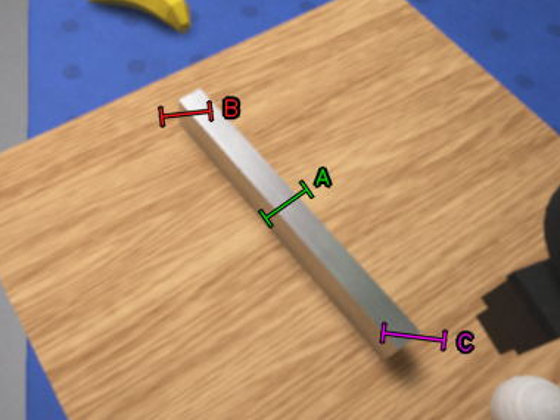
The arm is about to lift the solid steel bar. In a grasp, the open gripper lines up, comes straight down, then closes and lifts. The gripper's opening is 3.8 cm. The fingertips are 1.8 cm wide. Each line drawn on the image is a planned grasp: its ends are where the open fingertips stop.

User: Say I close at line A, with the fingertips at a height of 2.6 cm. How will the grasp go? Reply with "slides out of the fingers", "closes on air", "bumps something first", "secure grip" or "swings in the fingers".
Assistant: secure grip
